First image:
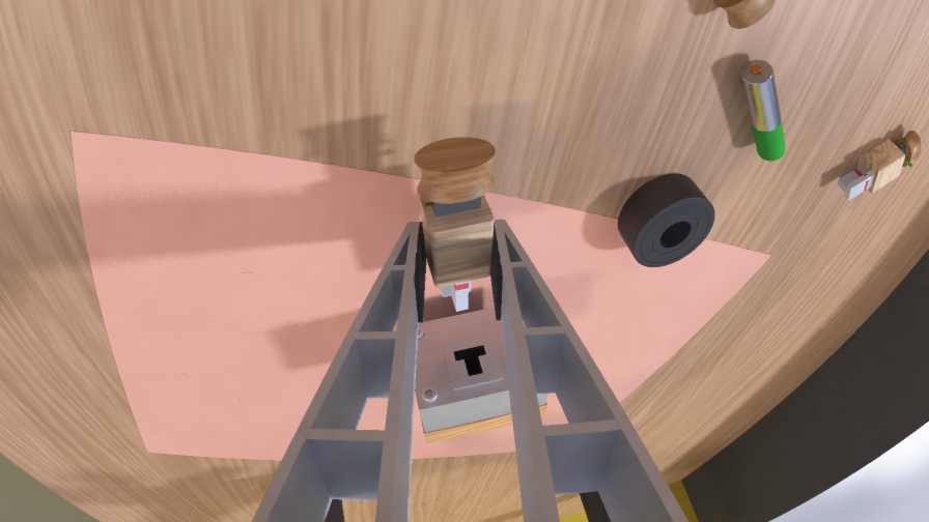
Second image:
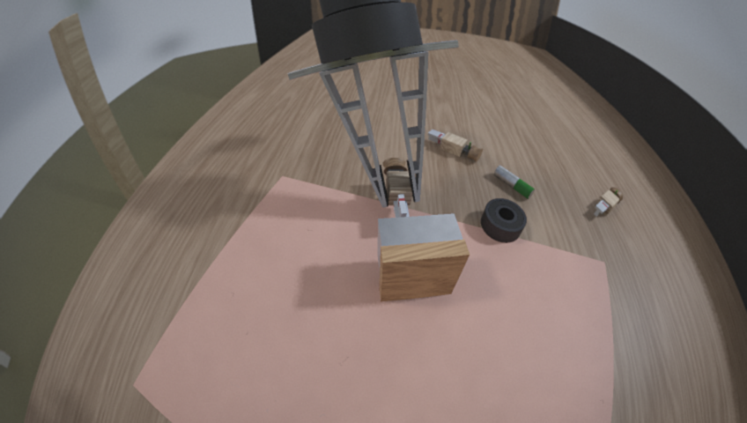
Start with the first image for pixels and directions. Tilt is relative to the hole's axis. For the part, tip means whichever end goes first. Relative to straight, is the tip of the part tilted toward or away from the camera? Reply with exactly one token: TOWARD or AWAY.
AWAY

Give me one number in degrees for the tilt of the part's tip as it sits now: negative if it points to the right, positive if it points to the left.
+1.9°

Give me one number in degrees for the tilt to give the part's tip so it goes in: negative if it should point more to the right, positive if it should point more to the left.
-1.9°

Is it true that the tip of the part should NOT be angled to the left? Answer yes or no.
yes

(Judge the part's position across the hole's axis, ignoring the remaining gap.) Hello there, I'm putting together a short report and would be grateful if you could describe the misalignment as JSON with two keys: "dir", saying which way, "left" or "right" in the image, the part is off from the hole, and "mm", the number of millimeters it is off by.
{"dir": "left", "mm": 4}

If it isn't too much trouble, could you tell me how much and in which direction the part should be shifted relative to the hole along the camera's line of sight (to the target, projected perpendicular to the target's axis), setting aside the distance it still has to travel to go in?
14 mm toward the camera

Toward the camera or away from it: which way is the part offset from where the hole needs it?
Away

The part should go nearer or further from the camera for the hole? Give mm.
Nearer, 14 mm.
